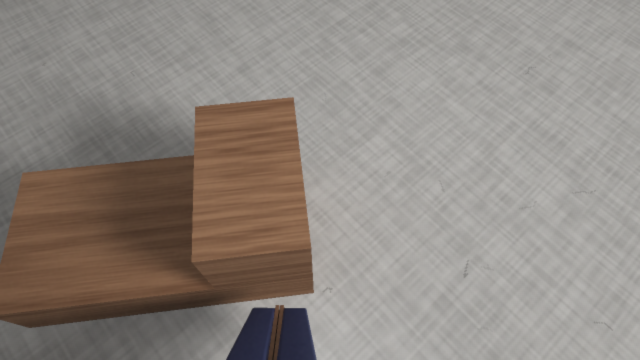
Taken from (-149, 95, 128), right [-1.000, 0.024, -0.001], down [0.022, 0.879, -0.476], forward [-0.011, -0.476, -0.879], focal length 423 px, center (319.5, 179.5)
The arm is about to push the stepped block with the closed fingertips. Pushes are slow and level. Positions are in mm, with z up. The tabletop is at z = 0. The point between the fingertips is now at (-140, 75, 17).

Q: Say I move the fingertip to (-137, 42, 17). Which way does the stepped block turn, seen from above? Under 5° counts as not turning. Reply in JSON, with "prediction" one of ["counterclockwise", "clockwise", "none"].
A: {"prediction": "counterclockwise"}

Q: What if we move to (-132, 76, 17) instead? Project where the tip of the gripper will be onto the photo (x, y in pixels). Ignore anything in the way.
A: (248, 326)
